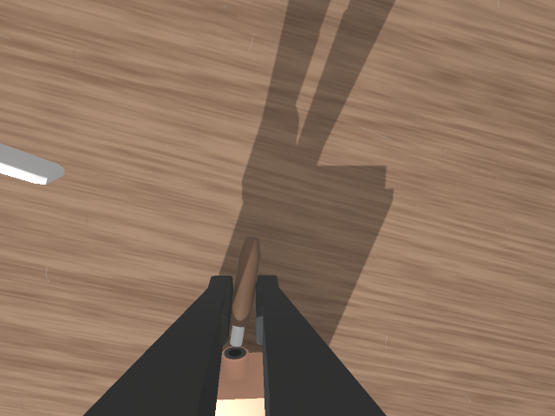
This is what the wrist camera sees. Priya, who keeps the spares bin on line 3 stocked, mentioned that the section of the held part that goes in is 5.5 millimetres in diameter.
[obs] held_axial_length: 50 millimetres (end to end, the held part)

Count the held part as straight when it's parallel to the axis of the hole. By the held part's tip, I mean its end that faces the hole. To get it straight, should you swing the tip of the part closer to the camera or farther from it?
farther

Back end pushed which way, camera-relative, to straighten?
Toward the camera.

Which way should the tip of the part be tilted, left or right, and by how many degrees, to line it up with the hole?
Right, 9 degrees

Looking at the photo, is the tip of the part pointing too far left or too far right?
It's pointing too far left.

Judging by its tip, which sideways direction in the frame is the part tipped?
Left
